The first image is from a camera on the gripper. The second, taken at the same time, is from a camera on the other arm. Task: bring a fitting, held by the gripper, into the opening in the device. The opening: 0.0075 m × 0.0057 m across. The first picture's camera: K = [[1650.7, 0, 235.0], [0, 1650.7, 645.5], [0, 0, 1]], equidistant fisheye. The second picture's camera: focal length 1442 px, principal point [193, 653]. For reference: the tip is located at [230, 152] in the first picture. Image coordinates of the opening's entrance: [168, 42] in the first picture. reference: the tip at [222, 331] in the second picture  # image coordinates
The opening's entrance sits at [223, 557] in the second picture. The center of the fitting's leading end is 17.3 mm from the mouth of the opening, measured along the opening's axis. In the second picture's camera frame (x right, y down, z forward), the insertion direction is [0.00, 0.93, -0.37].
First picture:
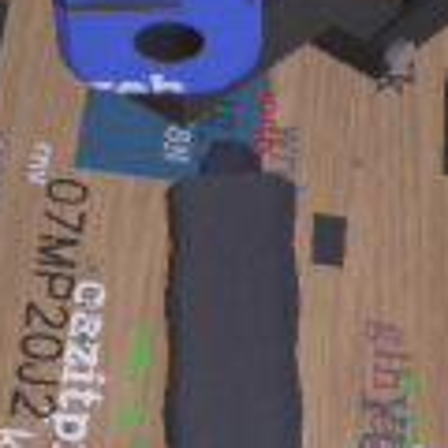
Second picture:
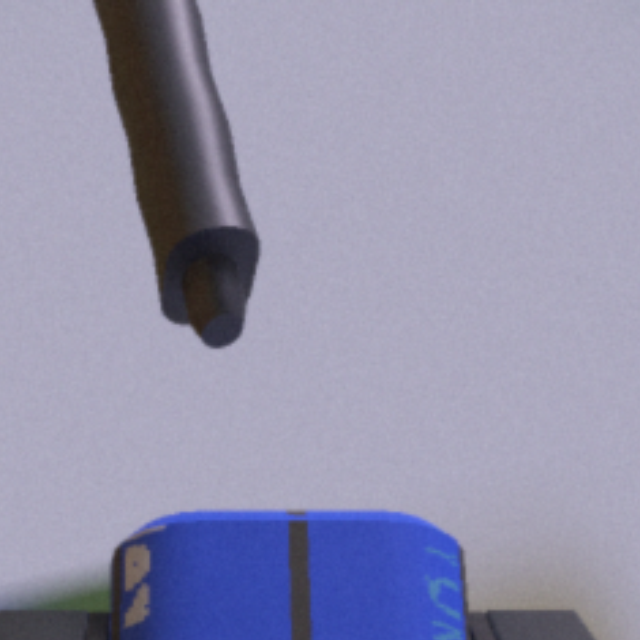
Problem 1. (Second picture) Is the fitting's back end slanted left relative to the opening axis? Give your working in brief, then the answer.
Tip at [222, 331]
30 mm back along its center line: [155, 53]
If it were straight, that would be at [219, 50]
The difference has a component of 64.2 px left
At about 11.12 px/mm, that's 64.2 / 11.12 = 5.8 mm
Its back end leans asin(5.8 / 30) = 11° that way, so its tip points right
=> yes
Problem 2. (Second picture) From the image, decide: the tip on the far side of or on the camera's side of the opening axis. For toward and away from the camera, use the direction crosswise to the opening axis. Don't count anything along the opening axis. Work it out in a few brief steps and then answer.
The second picture: tip at [222, 331], opening at [223, 557]
The first picture: tip at [230, 152], opening at [168, 42]
Let g be the gap along the axis, d the offset away from the second picture's camera, and s the offset to the right in the second picture
s ≈ 0.1 mm
In the second picture it looks 18.5 mm out along the axis: 0.9 g - 0.43 d = 18.5
In the first picture it looks 6.6 mm across the axis (right is positive): -1.0 d - 0.03 s = 6.6
Solving: g = 17.4 mm, d = -6.6 mm
=> camera's side
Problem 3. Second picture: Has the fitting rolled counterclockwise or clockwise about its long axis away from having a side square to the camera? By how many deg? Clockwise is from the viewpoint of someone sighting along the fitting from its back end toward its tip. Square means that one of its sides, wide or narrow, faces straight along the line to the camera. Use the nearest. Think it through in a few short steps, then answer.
Across its tip, its midline runs from [201, 333] to [242, 329]
Square to the camera, that would run from [202, 336] to [242, 326]
So it's rolled about 15° counterclockwise
=> 15 degrees counterclockwise
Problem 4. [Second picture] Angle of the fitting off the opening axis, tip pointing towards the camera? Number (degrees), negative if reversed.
-1
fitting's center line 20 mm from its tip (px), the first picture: [232, 322]
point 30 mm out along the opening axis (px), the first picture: [162, 242]
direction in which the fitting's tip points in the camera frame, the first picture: [-0.01, -0.95, 0.30]
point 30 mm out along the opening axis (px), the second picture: [220, 255]
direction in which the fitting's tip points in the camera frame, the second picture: [0.19, 0.91, -0.36]
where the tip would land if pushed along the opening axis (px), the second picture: [224, 519]
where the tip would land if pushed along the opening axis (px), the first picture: [230, 42]
